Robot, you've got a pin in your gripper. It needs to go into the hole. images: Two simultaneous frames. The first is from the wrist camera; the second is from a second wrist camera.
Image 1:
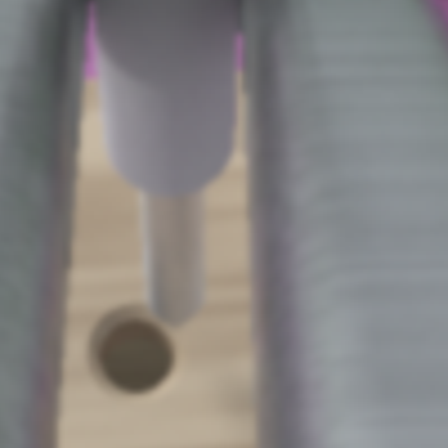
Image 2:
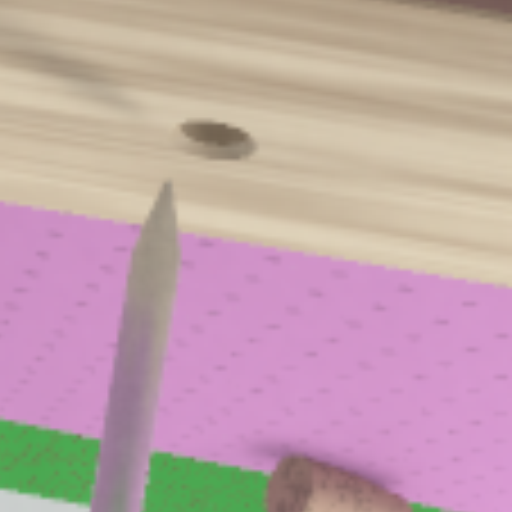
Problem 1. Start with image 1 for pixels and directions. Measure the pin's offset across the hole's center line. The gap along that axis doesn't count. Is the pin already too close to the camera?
No

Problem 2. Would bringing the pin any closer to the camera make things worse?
No

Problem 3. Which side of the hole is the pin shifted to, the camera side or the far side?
The far side, 0.6 mm.

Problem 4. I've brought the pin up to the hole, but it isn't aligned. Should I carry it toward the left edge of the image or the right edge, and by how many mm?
The left edge, 3.3 mm
